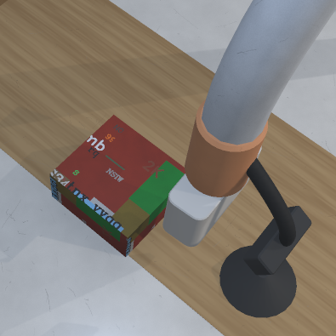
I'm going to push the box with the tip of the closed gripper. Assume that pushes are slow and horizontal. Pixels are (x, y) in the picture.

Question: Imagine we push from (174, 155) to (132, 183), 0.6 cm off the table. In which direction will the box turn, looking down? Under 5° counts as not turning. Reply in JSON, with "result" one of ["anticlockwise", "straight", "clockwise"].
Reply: {"result": "straight"}
